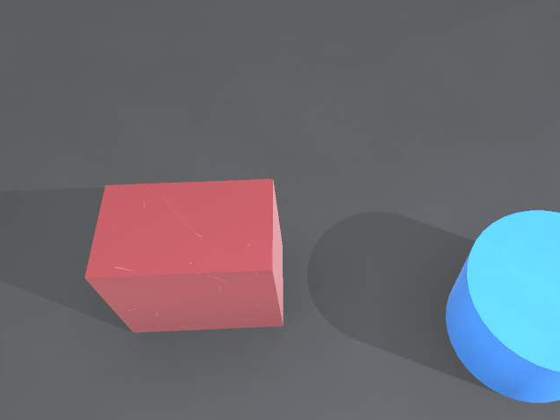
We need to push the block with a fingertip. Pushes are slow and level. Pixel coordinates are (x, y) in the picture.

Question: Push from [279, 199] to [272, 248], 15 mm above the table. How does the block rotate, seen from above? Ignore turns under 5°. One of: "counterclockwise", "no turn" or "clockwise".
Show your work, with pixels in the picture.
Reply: In the picture, it goes mostly down.
The center of mass is at [199, 259]. Projected to the push's height, it's at [205, 272].
The push's line passes right of the center of mass.
Pushing down, right of the center of mass, turns it clockwise.
Answer: clockwise
